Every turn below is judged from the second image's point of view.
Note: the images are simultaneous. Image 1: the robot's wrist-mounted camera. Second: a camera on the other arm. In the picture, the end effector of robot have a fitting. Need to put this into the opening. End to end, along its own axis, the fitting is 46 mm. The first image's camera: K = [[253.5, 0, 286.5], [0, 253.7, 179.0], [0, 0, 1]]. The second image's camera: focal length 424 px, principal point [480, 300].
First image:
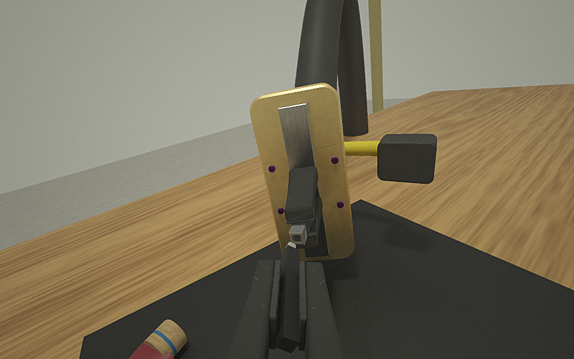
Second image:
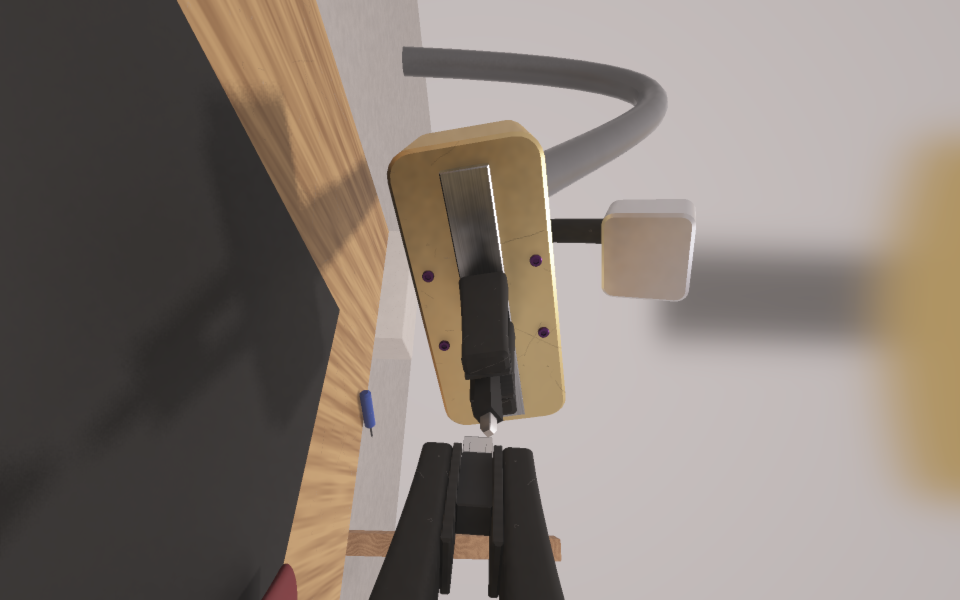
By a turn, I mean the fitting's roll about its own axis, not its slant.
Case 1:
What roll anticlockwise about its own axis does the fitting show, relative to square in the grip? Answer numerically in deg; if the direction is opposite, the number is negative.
26

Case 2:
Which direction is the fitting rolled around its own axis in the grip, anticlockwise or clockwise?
Anticlockwise
